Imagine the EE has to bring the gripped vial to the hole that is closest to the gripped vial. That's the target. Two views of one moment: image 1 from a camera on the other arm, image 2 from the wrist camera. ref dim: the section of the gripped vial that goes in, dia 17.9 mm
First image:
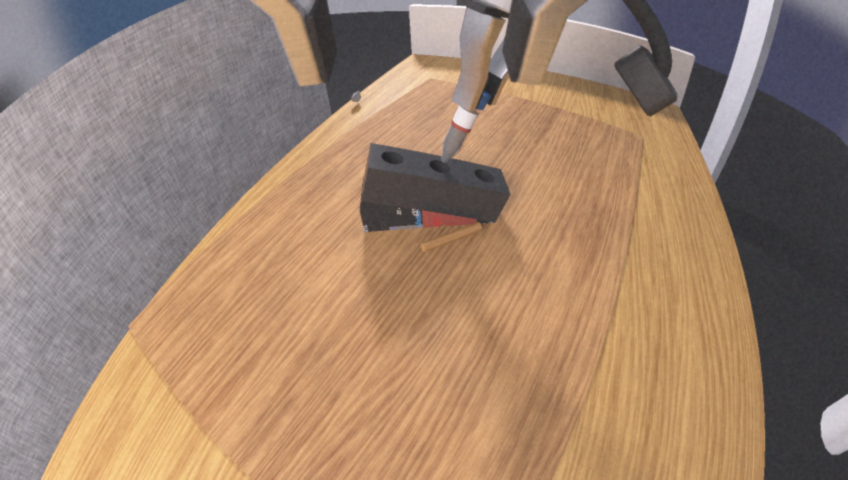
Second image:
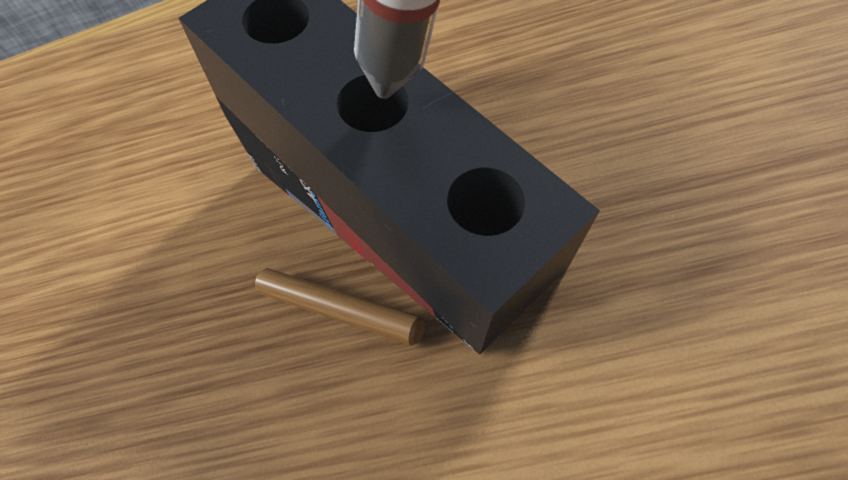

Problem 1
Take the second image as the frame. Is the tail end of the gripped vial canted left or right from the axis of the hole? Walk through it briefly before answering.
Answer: Leading end at [383, 91]
20 mm back along its center line: [392, 40]
If it were straight, that would be at [378, 38]
The difference has a component of 12.9 px right
At about 4.15 px/mm, that's 12.9 / 4.15 = 3.1 mm
Its tail end leans asin(3.1 / 20) = 9° that way, so its leading end points left
So: Right

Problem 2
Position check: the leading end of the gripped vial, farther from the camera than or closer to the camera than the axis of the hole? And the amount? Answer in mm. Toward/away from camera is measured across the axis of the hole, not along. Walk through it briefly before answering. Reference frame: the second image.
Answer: The second image: leading end at [383, 91], hole at [372, 102]
The first image: leading end at [443, 161], hole at [440, 166]
Let g be the gap along the axis, d the offset away from the second image's camera, and s the offset to the right in the second image
s ≈ 3.3 mm
In the second image it looks 2.5 mm out along the axis: 0.62 g + 0.79 d - 0.01 s = 2.5
In the first image it looks 1.6 mm across the axis (right is positive): -0.93 d + 0.36 s = 1.6
Solving: g = 4.6 mm, d = -0.4 mm
So: Closer, 0.4 mm

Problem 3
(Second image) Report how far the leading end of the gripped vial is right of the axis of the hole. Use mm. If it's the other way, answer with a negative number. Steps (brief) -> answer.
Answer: Leading end at [383, 91], hole at [372, 102]
Gap along the axis ≈ 4.6 mm
Pushed straight in, it lands at [384, 102]
Its miss has a component of 12.0 px right
Scale that way ≈ 3.61 px/mm
Offset = 12.0 / 3.61 = 3.3 mm
So: 3.3

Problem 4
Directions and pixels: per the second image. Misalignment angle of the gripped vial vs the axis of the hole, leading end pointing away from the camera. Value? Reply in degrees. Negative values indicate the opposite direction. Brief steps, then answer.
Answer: Leading end at [383, 91]
20 mm back along its center line: [392, 40]
If it were straight, that would be at [378, 38]
The difference has a component of 2.7 px closer to the camera
At about 3.17 px/mm, that's 2.7 / 3.17 = 0.9 mm
Its tail end leans asin(0.9 / 20) = 3° that way, so its leading end points farther from the camera
So: 3

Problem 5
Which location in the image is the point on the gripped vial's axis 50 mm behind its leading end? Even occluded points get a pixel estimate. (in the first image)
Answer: [467, 113]

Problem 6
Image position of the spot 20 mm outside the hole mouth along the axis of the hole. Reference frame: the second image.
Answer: [366, 51]

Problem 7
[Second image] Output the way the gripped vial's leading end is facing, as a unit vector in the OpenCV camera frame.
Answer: [-0.16, 0.40, 0.90]

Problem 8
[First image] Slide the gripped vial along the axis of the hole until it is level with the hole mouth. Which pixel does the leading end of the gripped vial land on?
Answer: [442, 165]

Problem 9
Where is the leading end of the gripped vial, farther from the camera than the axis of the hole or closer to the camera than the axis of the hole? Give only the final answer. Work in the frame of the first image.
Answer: Farther

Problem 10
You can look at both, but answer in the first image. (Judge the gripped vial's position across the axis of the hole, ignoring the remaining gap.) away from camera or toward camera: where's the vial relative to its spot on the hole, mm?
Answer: away from camera, 3.0 mm

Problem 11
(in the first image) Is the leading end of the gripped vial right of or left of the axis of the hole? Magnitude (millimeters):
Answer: Right, 1.6 mm
